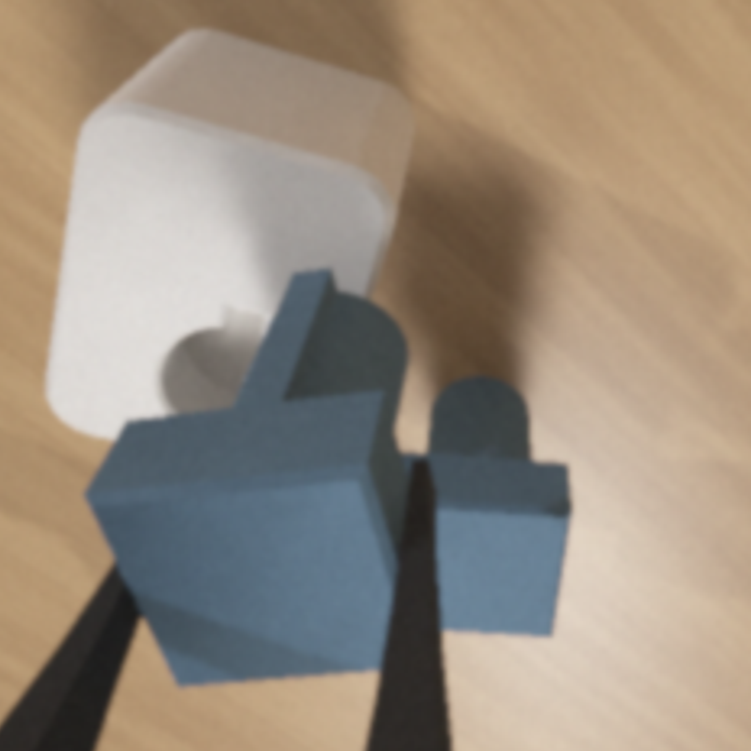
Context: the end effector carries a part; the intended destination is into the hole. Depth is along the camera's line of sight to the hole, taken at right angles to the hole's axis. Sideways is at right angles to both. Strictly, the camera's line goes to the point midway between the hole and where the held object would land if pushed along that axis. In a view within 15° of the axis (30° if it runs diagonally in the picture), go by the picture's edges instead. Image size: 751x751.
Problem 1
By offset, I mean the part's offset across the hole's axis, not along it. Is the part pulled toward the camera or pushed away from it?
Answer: pulled
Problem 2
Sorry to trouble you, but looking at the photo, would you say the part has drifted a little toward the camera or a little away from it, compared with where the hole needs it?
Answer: toward
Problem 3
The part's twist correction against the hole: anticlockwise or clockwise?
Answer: The twist correction is clockwise.
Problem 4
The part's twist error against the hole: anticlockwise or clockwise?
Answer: The twist error is anticlockwise.
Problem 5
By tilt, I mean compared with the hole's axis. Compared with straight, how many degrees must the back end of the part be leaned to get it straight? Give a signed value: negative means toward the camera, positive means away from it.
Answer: -2.8°
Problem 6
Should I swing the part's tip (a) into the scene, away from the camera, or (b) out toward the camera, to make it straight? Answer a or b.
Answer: a
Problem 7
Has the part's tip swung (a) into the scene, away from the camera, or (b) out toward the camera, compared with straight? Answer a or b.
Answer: b
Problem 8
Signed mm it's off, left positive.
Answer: -13.4 mm
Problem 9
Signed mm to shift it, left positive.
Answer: 13.4 mm
